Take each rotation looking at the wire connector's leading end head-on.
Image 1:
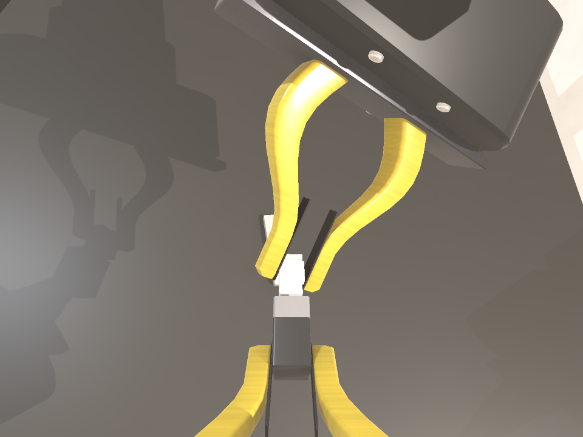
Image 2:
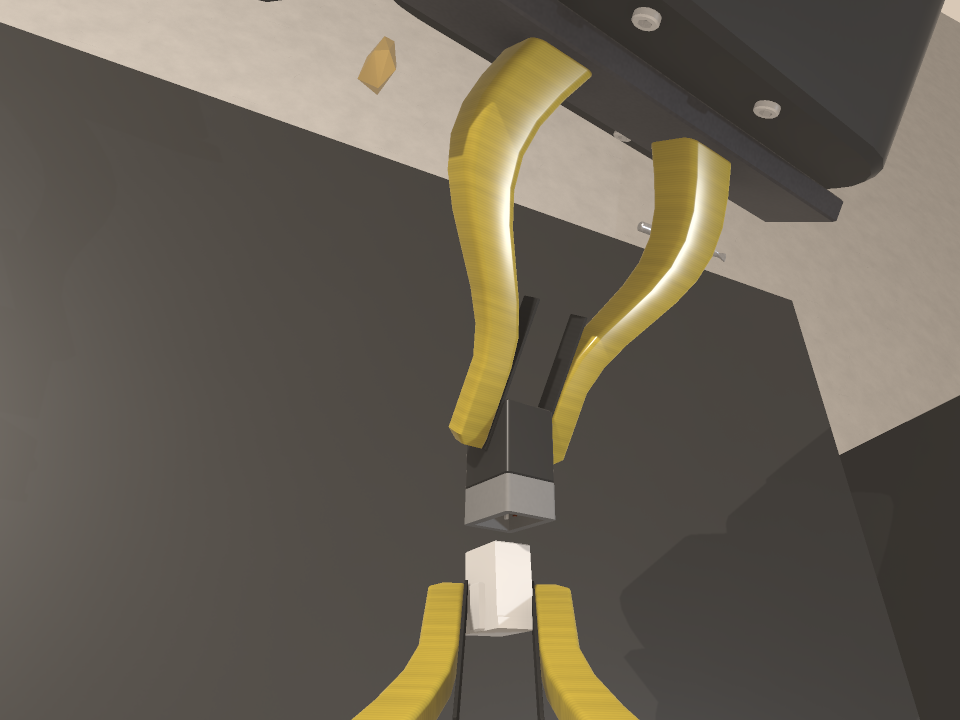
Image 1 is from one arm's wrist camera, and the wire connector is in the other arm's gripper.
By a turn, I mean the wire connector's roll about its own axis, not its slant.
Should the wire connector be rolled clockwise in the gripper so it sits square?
yes

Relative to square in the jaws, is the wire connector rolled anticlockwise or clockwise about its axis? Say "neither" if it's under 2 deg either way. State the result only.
anticlockwise
